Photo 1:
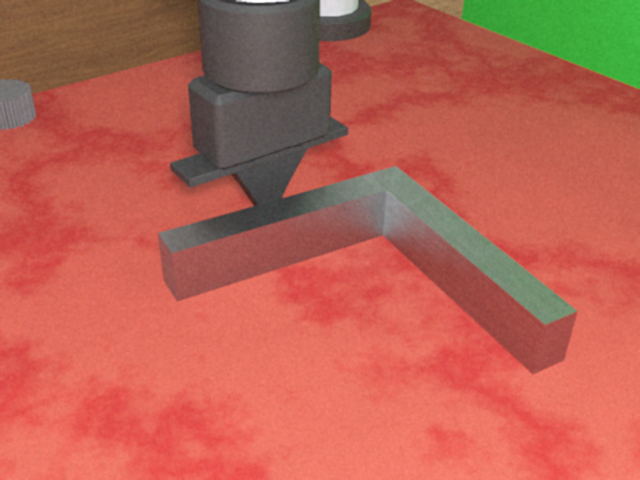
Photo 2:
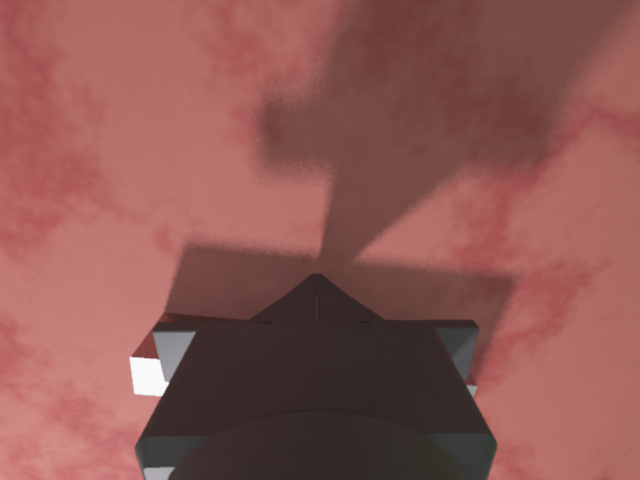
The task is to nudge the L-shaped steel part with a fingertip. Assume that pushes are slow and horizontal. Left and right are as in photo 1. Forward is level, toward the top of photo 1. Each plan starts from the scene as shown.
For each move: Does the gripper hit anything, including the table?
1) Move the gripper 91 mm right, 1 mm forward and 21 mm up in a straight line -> Yes.
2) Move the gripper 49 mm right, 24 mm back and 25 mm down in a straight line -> Yes.
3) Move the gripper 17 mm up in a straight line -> No.
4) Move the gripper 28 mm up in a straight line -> No.
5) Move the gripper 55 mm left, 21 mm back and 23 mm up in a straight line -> No.
